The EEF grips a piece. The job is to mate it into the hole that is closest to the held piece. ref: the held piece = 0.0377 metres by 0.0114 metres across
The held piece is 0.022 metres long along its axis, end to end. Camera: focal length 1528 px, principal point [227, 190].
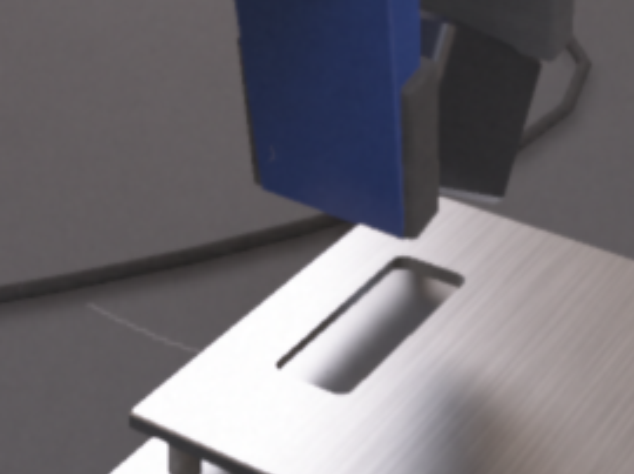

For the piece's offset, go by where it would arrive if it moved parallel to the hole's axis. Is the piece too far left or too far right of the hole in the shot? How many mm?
Right, 4.8 mm
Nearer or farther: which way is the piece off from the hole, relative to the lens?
Nearer
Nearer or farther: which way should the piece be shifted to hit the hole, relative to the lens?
Farther
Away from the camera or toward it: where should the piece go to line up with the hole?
Away from it
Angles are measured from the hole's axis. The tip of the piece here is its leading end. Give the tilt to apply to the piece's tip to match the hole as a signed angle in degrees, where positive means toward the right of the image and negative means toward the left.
+10°
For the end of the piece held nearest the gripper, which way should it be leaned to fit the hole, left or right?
left
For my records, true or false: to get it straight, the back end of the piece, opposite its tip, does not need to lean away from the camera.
True
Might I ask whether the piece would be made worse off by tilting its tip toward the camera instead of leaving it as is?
Yes
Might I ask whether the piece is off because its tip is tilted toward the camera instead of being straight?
Yes
